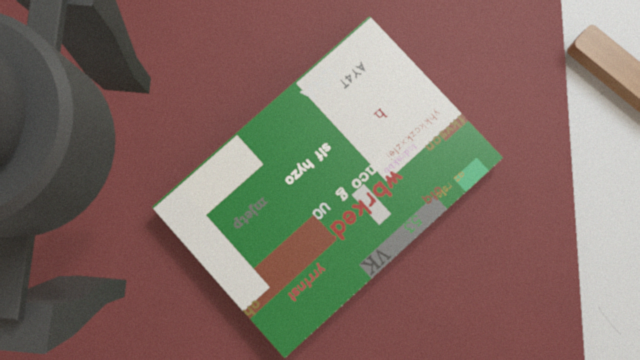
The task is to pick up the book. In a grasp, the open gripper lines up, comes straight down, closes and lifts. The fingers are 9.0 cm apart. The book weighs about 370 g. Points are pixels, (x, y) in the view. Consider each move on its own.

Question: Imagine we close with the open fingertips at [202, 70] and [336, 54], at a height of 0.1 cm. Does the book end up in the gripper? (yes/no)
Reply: no

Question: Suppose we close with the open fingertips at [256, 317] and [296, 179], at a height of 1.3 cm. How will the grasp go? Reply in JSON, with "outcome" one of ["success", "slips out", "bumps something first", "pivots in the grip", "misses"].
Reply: {"outcome": "bumps something first"}
